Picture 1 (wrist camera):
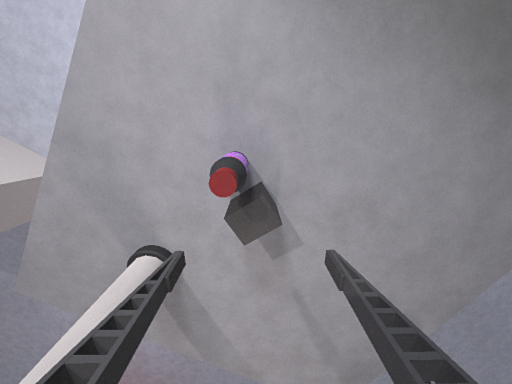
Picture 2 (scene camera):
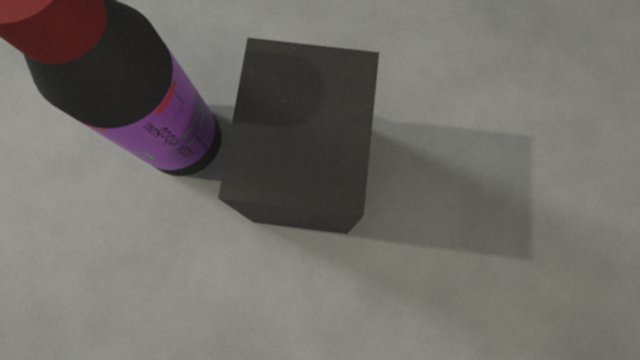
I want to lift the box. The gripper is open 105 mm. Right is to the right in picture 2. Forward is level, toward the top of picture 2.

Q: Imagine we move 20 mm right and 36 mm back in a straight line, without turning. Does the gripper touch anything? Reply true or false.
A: false
